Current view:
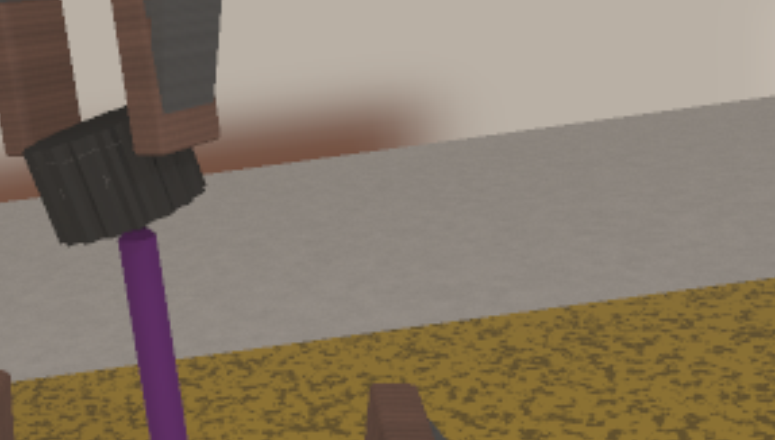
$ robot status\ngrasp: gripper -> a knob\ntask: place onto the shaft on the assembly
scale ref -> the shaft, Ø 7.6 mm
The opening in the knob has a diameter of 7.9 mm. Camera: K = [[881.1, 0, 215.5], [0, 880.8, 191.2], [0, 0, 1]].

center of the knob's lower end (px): [133, 212]
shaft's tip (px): [135, 229]
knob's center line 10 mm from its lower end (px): [113, 162]
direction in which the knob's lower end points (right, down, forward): [0.34, 0.92, 0.22]
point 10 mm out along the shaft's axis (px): [127, 179]
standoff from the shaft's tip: 5.1 mm
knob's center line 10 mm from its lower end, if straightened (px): [124, 159]
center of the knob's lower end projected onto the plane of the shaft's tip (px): [137, 238]

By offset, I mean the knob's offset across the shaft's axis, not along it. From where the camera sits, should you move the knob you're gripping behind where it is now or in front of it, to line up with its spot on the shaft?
Behind

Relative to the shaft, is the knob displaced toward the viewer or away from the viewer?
Toward the viewer

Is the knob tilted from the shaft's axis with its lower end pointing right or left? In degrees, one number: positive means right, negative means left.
12.1
